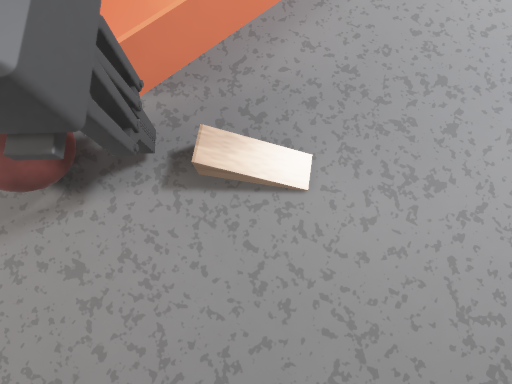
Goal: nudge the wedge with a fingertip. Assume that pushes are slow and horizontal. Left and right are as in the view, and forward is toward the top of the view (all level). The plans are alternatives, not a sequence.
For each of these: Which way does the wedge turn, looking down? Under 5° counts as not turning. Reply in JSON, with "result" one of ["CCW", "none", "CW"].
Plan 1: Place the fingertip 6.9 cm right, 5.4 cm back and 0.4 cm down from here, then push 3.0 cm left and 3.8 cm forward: {"result": "CW"}
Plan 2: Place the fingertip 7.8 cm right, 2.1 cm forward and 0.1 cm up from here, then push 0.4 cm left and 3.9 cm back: {"result": "CW"}
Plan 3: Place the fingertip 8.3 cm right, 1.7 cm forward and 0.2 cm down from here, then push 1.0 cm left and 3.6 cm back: {"result": "CW"}
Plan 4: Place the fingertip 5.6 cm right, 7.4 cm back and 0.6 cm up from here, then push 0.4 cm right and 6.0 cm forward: {"result": "CW"}
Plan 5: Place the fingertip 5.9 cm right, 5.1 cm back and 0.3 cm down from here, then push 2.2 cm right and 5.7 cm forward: {"result": "CCW"}
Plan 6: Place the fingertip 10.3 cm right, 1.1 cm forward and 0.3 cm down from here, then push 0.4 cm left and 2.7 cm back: {"result": "CW"}
